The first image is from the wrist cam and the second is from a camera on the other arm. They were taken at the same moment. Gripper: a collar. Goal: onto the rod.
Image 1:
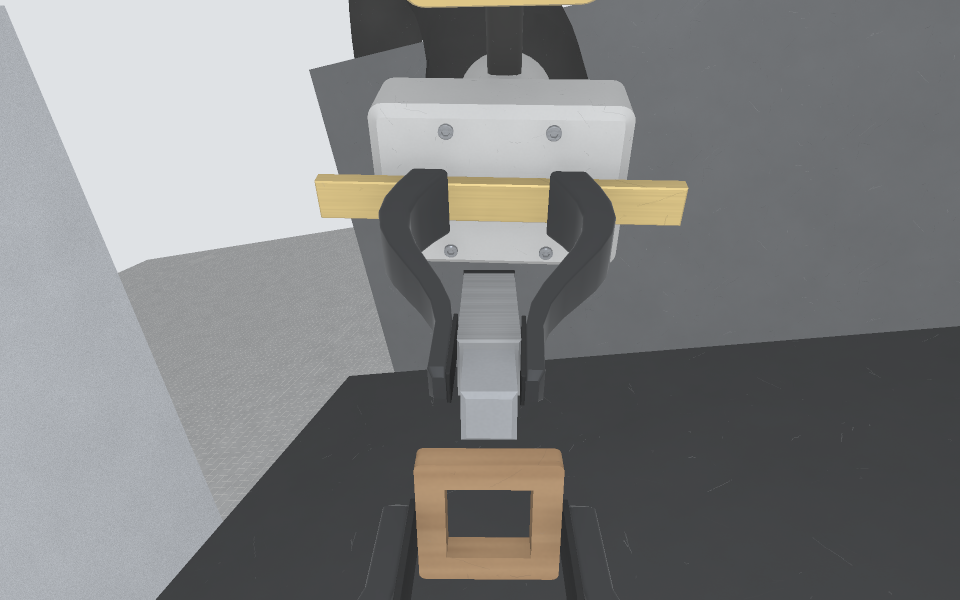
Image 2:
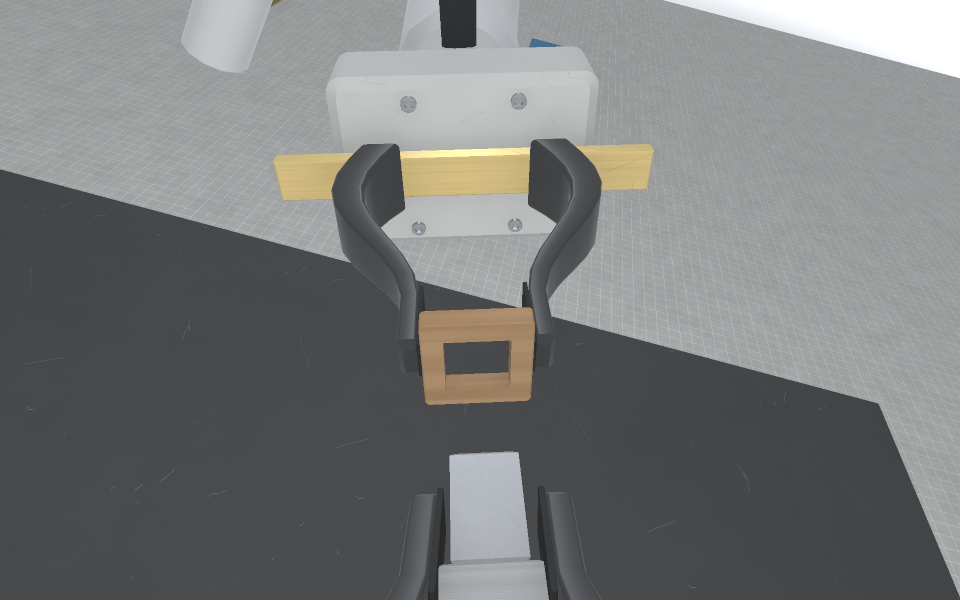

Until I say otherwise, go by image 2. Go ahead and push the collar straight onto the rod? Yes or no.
Yes. It's lined up and straight, so push it straight on.
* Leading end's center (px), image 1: (488, 505)
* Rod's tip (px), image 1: (488, 419)
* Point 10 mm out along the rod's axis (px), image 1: (488, 447)
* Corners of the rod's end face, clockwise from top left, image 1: (465, 399), (512, 399), (511, 438), (466, 438)
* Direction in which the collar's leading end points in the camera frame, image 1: [0.01, -0.39, 0.92]
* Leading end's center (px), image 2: (477, 366)
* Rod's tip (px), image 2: (483, 469)
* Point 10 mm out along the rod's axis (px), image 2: (481, 426)
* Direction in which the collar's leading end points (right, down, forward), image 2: [0.05, 0.63, -0.78]
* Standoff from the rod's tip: 26 mm
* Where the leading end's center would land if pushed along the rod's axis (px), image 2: (483, 469)
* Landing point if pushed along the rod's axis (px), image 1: (488, 419)
